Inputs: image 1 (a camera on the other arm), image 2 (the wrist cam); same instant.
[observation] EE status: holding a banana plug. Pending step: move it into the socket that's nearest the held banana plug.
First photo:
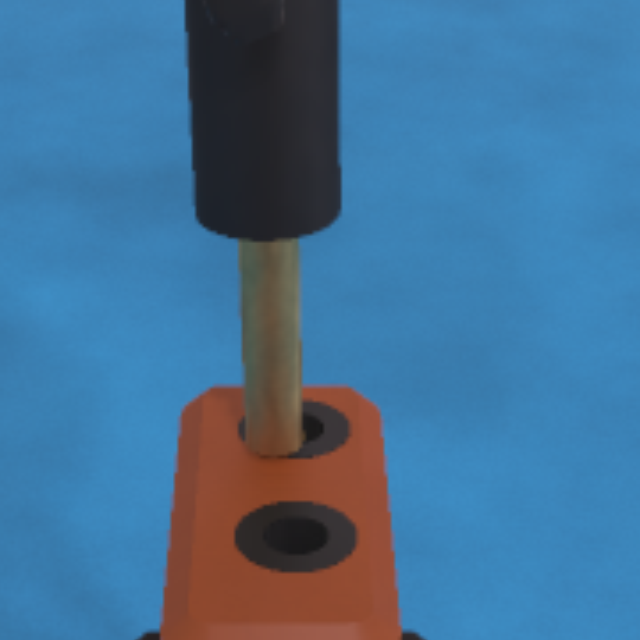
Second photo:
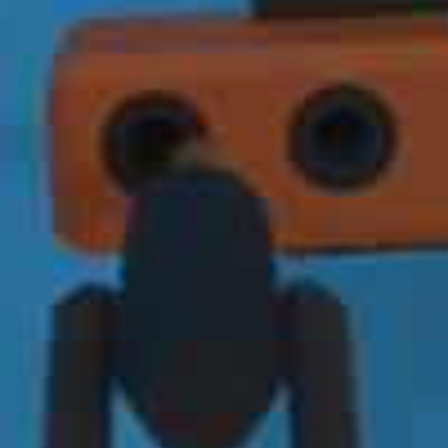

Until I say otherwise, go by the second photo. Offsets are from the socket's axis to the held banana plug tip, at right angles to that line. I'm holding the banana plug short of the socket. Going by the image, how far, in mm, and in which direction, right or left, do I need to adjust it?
2.9 mm, left
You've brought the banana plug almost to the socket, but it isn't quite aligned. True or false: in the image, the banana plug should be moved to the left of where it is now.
True
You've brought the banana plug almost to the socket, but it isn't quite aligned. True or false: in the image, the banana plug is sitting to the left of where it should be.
False
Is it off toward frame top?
No
